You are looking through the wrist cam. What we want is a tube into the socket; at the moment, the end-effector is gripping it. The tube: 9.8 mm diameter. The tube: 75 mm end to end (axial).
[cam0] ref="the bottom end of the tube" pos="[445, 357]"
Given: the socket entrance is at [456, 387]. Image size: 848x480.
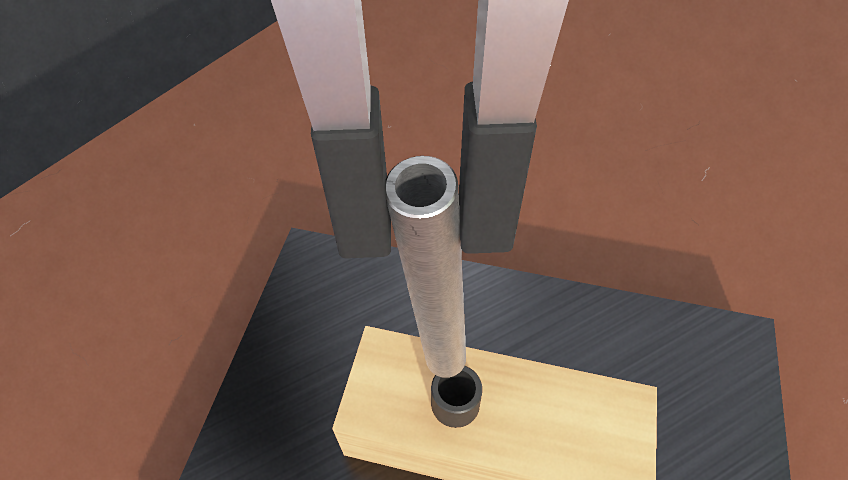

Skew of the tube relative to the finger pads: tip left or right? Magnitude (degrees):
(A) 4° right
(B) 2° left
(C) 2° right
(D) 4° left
A
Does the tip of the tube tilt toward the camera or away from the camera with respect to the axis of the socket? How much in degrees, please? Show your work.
If it were straight, the tube would be seen about 24° from end-on
It's seen about 17° from end-on
Its back end leans 24 - 17 = 7° toward the camera, so its tip points away from the camera
Answer: Away, 7°
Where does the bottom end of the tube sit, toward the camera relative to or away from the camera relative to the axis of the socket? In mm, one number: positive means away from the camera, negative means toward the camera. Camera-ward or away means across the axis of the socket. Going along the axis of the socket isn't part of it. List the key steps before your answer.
Tip at [445, 357], socket at [456, 387]
Gap along the axis ≈ 21.7 mm
Pushed straight in, it lands at [444, 390]
Its miss has a component of 3.9 px toward the camera
Scale that way ≈ 3.56 px/mm
Offset = 3.9 / 3.56 = 1.1 mm
Answer: -1.1
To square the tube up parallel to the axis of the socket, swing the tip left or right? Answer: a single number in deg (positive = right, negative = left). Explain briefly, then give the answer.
Tip at [445, 357]
50 mm back along its center line: [432, 268]
If it were straight, that would be at [450, 238]
The difference has a component of 15.6 px left
At about 5.89 px/mm, that's 15.6 / 5.89 = 2.6 mm
Its back end leans asin(2.6 / 50) = 3° that way, so its tip points right
Answer: -3
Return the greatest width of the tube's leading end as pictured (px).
41 px
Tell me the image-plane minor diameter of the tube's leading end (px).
39 px
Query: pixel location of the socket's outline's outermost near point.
[455, 406]
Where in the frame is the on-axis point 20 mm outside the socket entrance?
[459, 357]
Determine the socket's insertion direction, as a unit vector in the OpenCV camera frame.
[0.02, 0.57, 0.82]
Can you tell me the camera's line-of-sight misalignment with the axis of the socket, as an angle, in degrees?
21°
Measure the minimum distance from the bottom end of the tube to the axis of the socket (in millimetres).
3.4 mm
